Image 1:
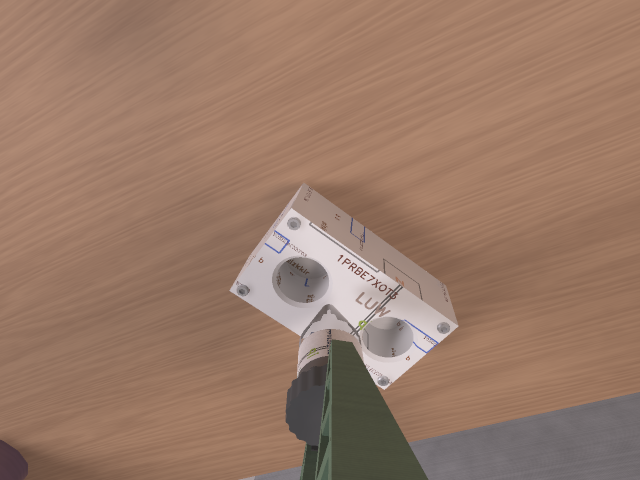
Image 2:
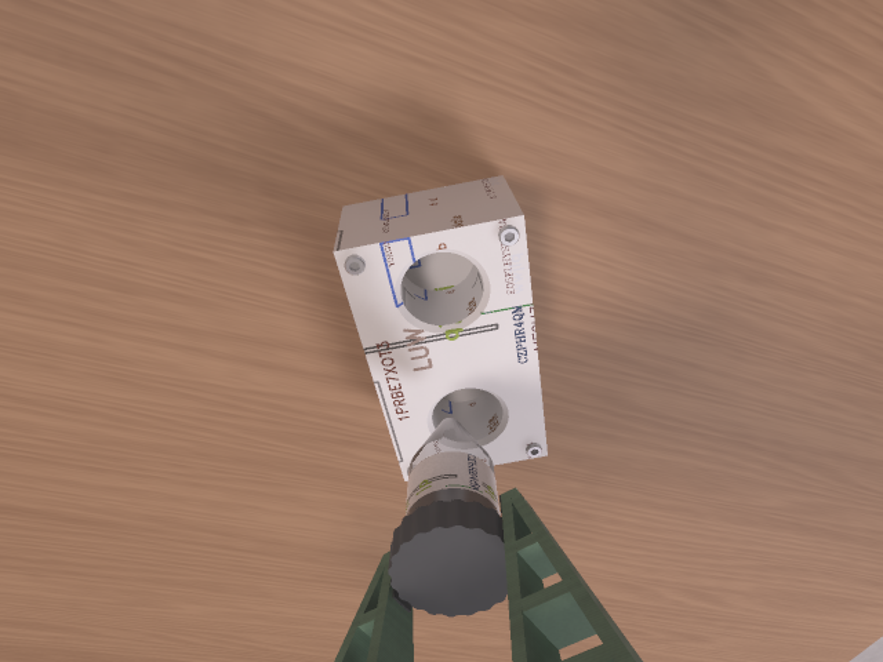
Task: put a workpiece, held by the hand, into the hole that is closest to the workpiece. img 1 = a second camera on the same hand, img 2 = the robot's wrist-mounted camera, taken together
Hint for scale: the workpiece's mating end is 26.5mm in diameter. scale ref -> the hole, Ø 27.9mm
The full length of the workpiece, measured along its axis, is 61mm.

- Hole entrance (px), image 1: (302, 282)
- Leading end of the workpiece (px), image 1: (328, 309)
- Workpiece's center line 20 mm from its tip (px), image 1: (329, 337)
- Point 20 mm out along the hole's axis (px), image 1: (295, 304)
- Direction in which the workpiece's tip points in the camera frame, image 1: [-0.01, -0.46, 0.89]
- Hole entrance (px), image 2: (468, 419)
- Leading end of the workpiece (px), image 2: (450, 425)
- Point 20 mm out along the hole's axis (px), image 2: (474, 457)
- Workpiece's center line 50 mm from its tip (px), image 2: (453, 538)
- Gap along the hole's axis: 17.3 mm
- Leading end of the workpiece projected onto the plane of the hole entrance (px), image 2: (446, 393)
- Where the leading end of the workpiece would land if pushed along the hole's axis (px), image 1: (331, 290)
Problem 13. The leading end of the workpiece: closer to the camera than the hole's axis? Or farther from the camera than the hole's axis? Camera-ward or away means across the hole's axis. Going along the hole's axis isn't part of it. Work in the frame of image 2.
Closer
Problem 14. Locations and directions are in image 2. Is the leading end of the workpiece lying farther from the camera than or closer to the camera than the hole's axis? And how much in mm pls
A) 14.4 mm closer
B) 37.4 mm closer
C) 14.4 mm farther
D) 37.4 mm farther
A
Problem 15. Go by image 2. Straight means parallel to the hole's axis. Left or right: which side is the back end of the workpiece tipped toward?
Left
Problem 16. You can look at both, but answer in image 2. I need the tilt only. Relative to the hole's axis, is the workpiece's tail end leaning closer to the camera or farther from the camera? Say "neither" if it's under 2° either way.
Closer
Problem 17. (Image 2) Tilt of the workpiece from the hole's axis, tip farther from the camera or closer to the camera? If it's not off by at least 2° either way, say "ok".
Farther
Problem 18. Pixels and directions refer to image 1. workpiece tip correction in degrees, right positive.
7
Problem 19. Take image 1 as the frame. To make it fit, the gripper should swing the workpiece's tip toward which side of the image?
Right
